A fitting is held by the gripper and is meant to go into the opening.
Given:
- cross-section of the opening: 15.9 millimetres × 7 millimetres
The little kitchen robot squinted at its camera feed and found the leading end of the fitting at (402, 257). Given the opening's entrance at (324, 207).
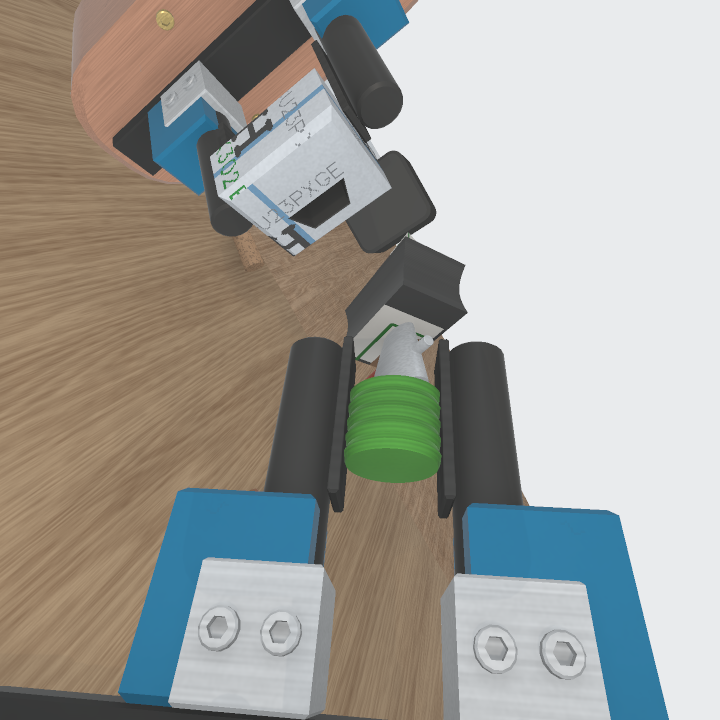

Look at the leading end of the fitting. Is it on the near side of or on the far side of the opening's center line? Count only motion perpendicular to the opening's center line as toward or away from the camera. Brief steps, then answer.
Leading end at (402, 257), opening at (324, 207)
Gap along the axis ≈ 18.3 mm
Pushed straight in, it lands at (378, 204)
Its miss has a component of 19.9 px to the far side
Scale that way ≈ 3.09 px/mm
Offset = 19.9 / 3.09 = 6.4 mm
Answer: Far side

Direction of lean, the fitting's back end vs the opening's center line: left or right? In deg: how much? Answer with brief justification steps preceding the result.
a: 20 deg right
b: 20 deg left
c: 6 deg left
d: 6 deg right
Leading end at (402, 257)
50 mm back along its center line: (391, 462)
If it were straight, that would be at (493, 456)
The difference has a component of 96.2 px left
At about 5.68 px/mm, that's 96.2 / 5.68 = 16.9 mm
Its back end leans asin(16.9 / 50) = 20° that way, so its leading end points right
Answer: b

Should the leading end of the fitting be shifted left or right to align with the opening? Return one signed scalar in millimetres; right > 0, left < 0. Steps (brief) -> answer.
Leading end at (402, 257), opening at (324, 207)
Gap along the axis ≈ 18.3 mm
Pushed straight in, it lands at (378, 204)
Its miss has a component of 51.1 px right
Scale that way ≈ 4.08 px/mm
Offset = 51.1 / 4.08 = 12.5 mm
Answer: -12.5

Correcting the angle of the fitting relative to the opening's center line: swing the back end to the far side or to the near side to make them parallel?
Far side

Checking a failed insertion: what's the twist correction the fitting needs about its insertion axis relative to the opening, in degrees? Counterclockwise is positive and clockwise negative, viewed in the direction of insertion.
-31°

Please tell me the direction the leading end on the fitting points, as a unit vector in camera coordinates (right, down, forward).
[0.09, -0.83, 0.55]

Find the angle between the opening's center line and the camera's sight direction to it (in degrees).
42 deg

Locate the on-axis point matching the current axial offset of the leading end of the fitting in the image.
(344, 262)

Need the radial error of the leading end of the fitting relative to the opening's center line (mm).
14.1 mm
